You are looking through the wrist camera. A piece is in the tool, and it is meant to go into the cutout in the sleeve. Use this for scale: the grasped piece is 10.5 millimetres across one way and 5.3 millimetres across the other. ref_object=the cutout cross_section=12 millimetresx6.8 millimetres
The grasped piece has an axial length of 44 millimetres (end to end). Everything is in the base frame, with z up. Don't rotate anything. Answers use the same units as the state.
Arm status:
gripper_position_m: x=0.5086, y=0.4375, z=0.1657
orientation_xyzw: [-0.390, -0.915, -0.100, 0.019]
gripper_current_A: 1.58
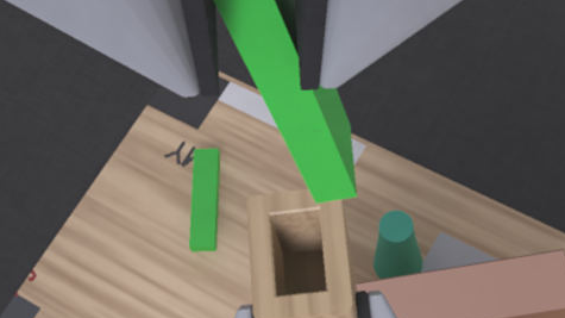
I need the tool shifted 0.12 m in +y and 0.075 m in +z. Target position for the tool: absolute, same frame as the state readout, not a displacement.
x=0.5086, y=0.5575, z=0.2407
